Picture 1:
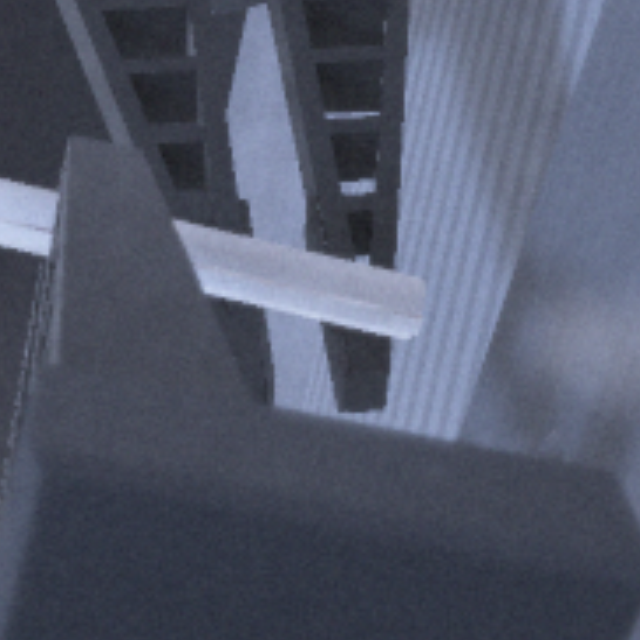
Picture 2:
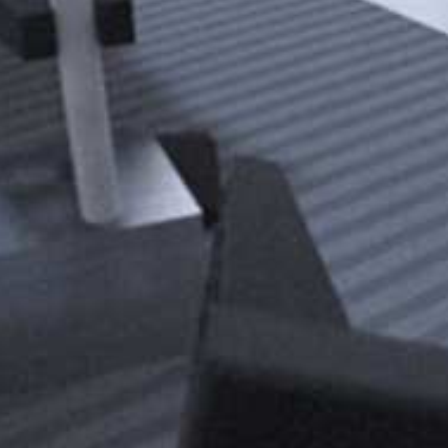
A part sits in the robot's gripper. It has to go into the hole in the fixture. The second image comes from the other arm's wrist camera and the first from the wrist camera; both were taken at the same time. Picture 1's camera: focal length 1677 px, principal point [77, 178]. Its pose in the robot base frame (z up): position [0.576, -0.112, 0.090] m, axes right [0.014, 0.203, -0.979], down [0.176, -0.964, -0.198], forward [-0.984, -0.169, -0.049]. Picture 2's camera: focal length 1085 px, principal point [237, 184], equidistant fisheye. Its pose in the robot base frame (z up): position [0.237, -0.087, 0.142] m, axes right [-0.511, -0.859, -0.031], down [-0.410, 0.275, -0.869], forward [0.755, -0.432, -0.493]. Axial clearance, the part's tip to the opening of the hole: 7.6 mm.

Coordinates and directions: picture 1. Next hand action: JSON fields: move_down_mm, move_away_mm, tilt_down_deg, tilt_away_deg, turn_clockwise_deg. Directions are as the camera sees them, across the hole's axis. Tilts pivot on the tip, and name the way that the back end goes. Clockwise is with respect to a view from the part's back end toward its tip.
{"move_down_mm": 13.9, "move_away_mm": -28.8, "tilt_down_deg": 2, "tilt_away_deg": 1, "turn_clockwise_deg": -1}
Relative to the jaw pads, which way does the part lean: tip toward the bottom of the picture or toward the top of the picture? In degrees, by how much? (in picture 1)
Down, 2°
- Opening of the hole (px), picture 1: [546, 474]
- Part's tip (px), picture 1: [413, 308]
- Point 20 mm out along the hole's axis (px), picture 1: [338, 434]
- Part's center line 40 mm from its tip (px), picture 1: [62, 226]
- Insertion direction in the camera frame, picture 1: [0.98, 0.20, 0.05]
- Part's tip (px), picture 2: [101, 212]
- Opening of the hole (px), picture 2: [71, 171]
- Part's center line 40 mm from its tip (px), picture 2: [72, 7]
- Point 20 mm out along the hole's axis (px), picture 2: [61, 84]
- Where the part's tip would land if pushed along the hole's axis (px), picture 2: [105, 247]
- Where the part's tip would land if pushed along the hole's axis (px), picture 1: [479, 322]
